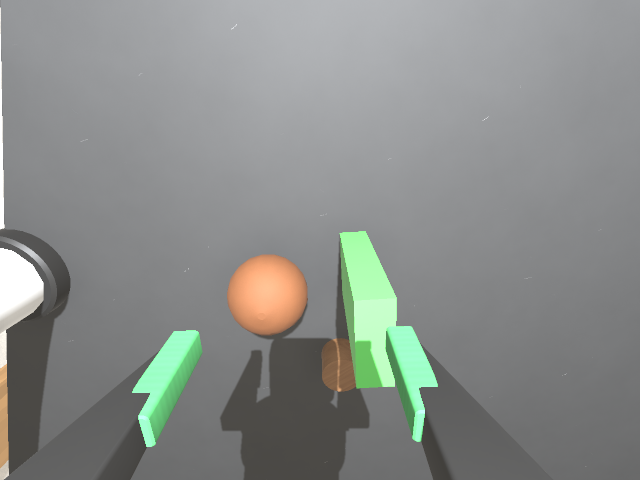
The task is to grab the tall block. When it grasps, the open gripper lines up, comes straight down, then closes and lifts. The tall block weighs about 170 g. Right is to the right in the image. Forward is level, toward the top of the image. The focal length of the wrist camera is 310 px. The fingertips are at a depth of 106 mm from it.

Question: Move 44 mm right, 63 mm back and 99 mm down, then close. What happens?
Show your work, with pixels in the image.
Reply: Open fingertips: [324, 326] and [412, 324]
Their height above the table: 90 mm
Way in: clear.
The fingers overlap it by 33 mm from their tips.
Width at the pads: 24 mm
Once gripped, the pads press on it head-on.
Weight: about 170 g
Center of mass: [361, 294], 9 mm horizontally from the middle of where it's gripped
The pads can hold that.
Answer: It's held firmly, and lifts cleanly.

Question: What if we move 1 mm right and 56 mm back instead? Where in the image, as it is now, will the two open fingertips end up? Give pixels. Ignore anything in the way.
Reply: [221, 458] and [378, 455]

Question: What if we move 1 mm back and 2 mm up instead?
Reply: [199, 348] and [386, 344]

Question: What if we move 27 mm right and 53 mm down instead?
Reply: [292, 273] and [417, 271]

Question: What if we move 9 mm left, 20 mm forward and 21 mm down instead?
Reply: [190, 262] and [354, 259]

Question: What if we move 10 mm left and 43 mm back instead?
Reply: [188, 433] and [351, 430]

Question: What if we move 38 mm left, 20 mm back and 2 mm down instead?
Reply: [106, 383] and [278, 380]

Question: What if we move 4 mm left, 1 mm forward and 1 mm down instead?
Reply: [190, 337] and [373, 333]

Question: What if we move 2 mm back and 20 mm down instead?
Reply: [219, 313] and [375, 310]
